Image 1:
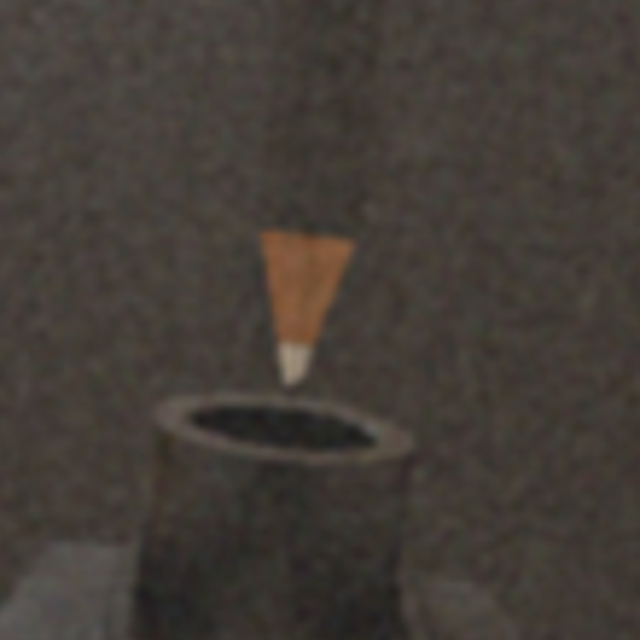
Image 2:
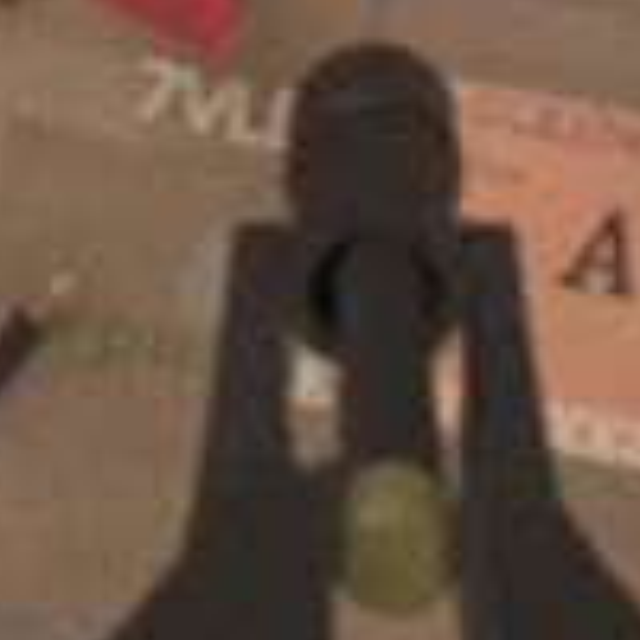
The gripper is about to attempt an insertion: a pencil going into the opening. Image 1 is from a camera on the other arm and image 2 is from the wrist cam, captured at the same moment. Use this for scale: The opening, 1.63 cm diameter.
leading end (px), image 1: (291, 382)
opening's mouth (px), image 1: (283, 426)
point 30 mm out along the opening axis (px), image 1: (323, 78)
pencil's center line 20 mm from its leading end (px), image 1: (316, 159)
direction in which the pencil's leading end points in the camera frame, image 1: [-0.11, 0.99, 0.00]
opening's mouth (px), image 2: (375, 294)
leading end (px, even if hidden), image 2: (380, 242)
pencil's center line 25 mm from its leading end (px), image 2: (383, 297)
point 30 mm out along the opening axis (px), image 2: (376, 404)
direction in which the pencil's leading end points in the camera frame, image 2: [0.00, -0.16, 0.99]
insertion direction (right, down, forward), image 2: [0.01, -0.30, 0.95]
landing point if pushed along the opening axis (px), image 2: (380, 235)
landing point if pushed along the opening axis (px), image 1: (288, 406)
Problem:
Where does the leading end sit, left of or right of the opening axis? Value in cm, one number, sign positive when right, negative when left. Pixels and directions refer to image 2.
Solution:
+0.1
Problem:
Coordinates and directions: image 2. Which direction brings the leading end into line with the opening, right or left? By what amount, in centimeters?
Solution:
0.1 cm left
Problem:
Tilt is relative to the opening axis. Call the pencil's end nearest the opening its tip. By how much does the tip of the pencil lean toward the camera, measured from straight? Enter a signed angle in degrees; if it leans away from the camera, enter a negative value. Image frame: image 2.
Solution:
-8°
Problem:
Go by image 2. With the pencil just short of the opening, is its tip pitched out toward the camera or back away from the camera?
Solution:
Back away from the camera
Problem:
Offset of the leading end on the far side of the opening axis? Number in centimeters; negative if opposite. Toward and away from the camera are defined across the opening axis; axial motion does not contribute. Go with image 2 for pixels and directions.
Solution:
-0.8
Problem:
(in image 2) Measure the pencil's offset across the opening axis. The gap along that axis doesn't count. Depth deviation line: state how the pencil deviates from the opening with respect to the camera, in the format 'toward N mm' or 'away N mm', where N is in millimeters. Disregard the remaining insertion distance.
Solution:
toward 8 mm
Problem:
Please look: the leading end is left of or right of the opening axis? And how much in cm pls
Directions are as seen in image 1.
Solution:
0.0 cm
